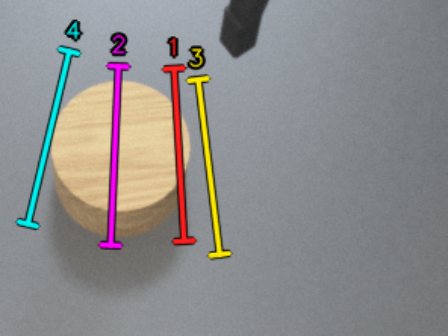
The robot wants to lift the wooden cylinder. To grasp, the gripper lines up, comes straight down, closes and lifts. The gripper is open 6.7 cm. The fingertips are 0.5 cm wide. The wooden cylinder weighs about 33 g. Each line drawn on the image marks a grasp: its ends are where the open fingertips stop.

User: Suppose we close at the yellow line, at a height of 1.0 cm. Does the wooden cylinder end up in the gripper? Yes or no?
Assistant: No
